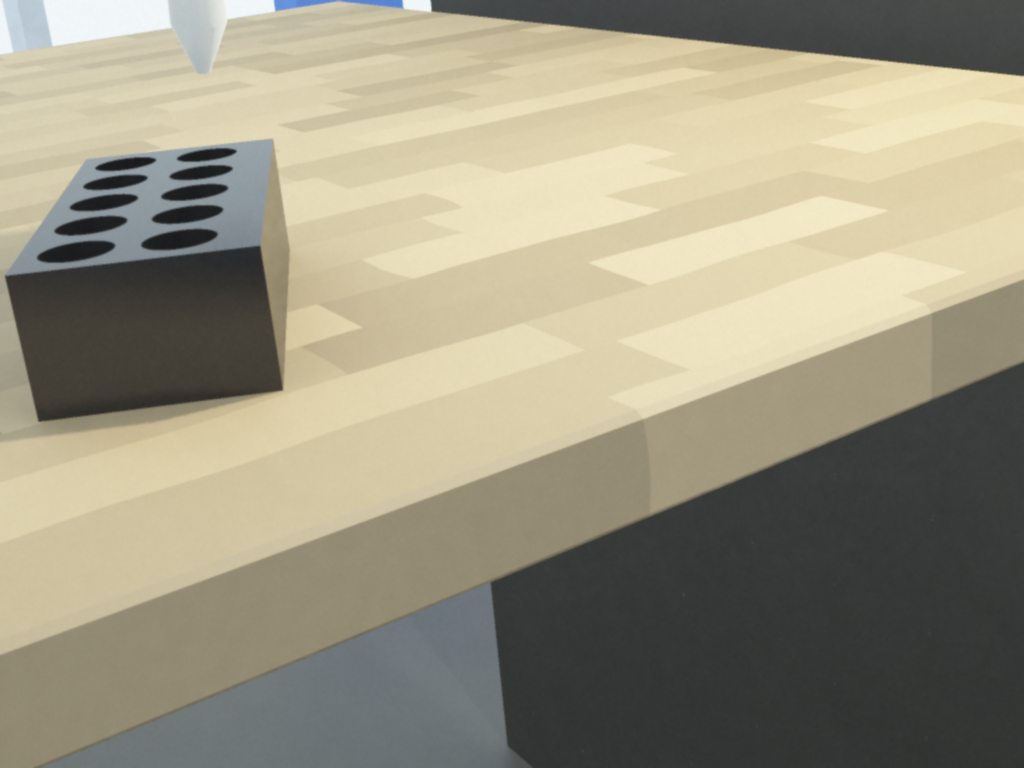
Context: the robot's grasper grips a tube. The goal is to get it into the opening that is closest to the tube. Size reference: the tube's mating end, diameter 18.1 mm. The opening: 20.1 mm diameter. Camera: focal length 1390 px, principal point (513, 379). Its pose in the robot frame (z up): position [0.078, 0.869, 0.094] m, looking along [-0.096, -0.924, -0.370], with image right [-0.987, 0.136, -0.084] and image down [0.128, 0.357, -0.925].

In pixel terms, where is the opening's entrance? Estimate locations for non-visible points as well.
(206, 154)

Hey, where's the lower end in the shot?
(203, 72)

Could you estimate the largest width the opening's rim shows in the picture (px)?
61 px

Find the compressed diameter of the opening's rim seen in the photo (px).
12 px

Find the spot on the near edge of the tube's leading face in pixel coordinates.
(203, 73)

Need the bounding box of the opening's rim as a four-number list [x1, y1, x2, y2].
[176, 148, 236, 162]

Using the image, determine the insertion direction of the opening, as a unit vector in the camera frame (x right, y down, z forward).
[0.08, 0.93, 0.37]

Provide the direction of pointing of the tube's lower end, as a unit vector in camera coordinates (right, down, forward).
[-0.01, 0.89, 0.46]

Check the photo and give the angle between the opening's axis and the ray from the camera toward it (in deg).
79 degrees

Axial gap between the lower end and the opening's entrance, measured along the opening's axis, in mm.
27.1 mm

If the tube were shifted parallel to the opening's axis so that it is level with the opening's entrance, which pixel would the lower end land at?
(217, 154)

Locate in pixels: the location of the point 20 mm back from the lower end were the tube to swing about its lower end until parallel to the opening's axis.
(193, 9)

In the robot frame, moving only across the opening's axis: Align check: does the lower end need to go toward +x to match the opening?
yes

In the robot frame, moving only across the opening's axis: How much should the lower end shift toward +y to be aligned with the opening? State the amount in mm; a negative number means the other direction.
-0.3

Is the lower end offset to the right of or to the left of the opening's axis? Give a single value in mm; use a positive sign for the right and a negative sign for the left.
3.3

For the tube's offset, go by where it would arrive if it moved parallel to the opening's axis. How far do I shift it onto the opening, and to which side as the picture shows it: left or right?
3.3 mm to the left

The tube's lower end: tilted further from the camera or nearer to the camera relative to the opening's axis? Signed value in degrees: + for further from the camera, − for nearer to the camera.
7

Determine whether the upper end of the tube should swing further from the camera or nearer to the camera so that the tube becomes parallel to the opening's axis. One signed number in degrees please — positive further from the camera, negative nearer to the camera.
7

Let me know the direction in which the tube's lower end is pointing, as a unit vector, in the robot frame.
[0.07, -0.11, -0.99]

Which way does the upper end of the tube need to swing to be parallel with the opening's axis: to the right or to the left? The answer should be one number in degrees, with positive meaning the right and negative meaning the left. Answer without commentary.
-4

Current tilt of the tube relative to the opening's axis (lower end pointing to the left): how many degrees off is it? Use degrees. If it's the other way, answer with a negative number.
4

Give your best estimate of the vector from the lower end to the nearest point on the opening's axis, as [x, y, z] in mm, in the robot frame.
[3.4, -0.3, 0.0]

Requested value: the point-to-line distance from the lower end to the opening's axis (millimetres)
3.4 mm
